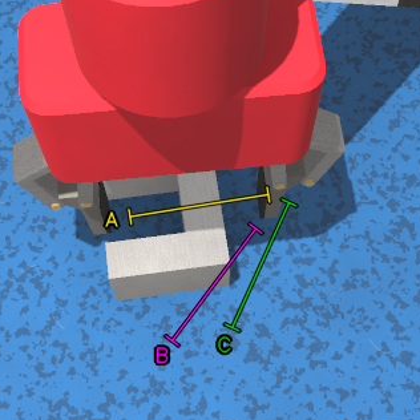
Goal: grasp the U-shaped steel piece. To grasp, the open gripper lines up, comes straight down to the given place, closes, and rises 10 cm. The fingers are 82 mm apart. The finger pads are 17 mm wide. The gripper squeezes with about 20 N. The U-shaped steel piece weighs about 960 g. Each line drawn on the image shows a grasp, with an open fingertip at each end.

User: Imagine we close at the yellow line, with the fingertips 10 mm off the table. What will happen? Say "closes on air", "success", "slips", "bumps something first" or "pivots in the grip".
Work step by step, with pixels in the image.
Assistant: Open fingertips: (130, 216) and (268, 194)
Way in: clear.
The fingers overlap it by 23 mm from their tips.
Width at the pads: 21 mm
Once gripped, the pads press on it head-on.
Weight: about 960 g
Center of mass: (172, 211), 16 mm horizontally from the middle of where it's gripped
The pads can hold that.
Answer: success
